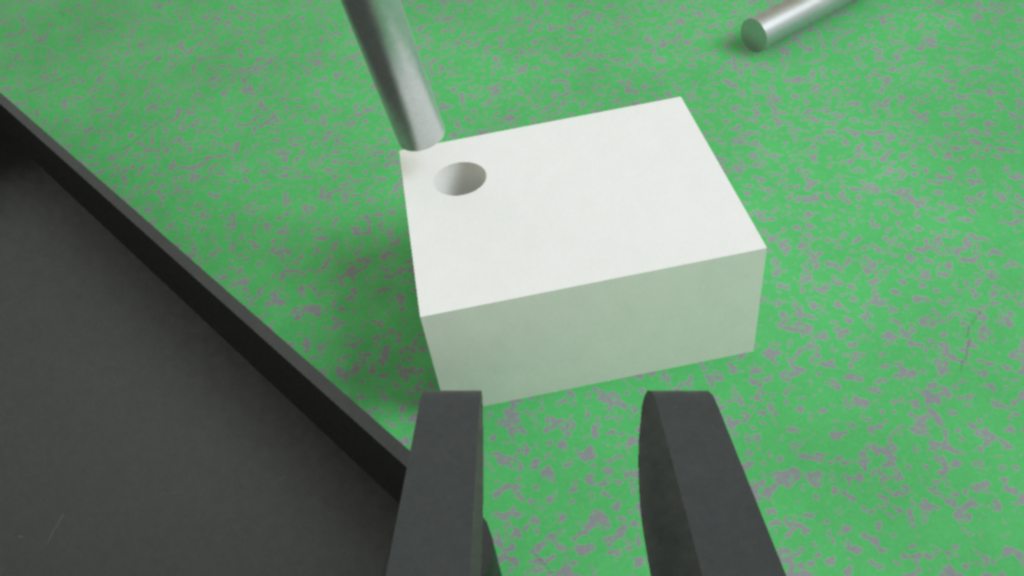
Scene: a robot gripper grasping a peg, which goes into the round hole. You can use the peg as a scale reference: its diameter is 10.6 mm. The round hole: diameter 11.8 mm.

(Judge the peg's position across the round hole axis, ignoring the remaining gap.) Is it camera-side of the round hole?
No.

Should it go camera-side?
Yes.

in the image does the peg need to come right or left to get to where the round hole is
right

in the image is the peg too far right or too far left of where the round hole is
too far left

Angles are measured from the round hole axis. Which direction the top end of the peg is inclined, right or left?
It is inclined to the left.

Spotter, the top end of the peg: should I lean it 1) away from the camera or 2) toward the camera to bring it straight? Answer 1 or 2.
1

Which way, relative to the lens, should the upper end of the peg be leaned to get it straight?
Away from the lens

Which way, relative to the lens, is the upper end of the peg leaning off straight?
Toward the lens
